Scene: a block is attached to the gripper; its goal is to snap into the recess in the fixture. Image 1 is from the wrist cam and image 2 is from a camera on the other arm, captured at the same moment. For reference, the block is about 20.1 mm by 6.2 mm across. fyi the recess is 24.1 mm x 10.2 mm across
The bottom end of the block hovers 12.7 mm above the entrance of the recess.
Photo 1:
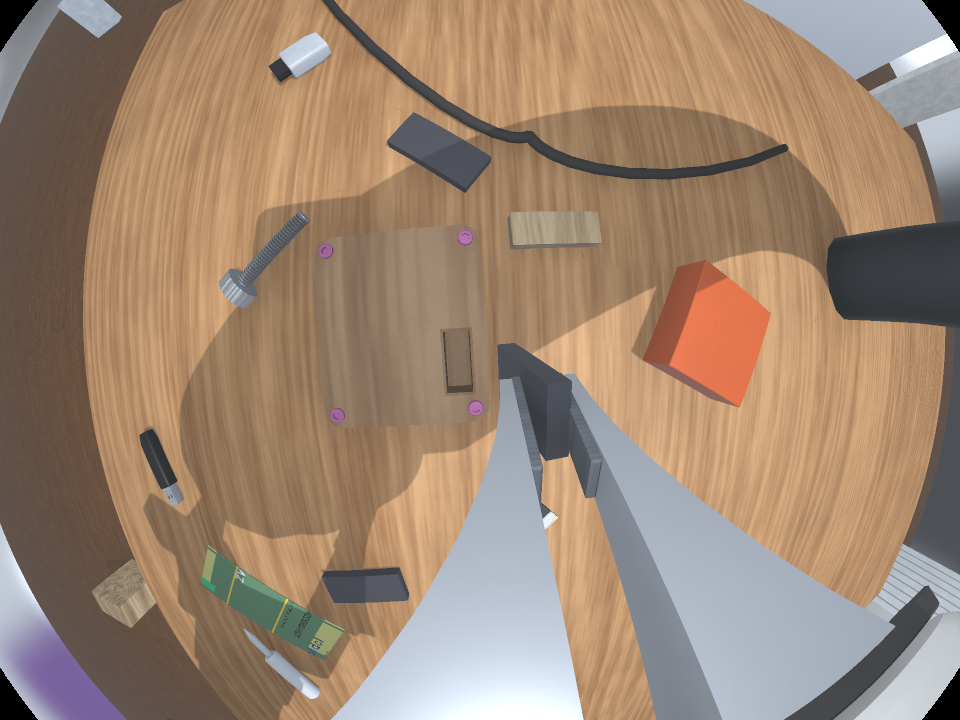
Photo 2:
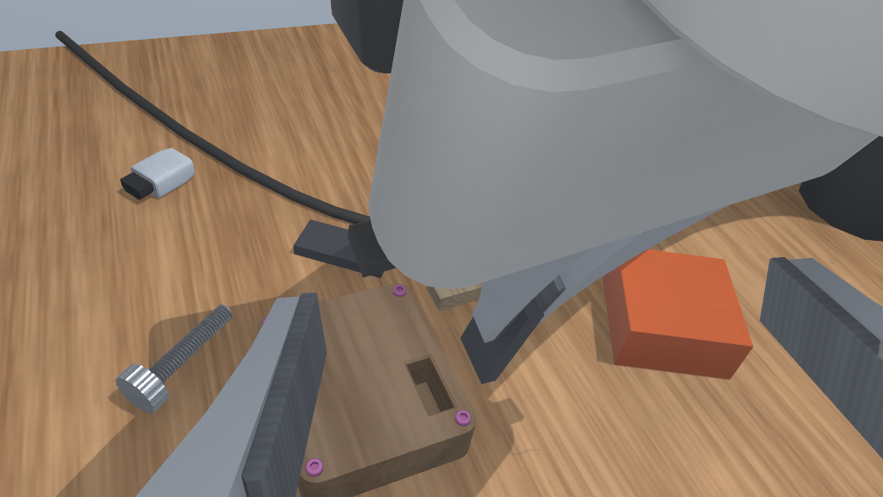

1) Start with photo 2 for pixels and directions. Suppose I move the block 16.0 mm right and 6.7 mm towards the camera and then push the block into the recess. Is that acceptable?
No. That move goes the wrong way. Tilt the block's back end 11.8° left and 3.5° away from the camera, pivoting on its tip. Shift the block 16.0 mm left and 6.7 mm towards the camera. Then guide it straight in.
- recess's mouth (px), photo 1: (458, 362)
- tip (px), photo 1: (506, 371)
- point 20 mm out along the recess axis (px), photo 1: (458, 367)
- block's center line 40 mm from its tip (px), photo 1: (550, 414)
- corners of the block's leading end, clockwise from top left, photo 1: (497, 344), (514, 342), (515, 397), (499, 399)
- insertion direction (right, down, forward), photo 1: [-0.06, -0.09, 0.99]
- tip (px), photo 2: (477, 359)
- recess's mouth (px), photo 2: (429, 383)
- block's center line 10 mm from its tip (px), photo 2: (486, 345)
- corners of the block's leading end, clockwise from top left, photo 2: (460, 338), (474, 335), (495, 380), (481, 384)
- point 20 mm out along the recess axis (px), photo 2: (434, 352)
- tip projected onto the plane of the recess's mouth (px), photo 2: (473, 378)
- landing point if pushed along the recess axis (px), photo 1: (502, 367)

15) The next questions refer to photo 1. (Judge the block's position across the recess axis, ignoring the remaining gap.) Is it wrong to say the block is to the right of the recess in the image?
No

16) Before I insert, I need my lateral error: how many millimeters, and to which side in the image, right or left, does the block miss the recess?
17.2 mm, right
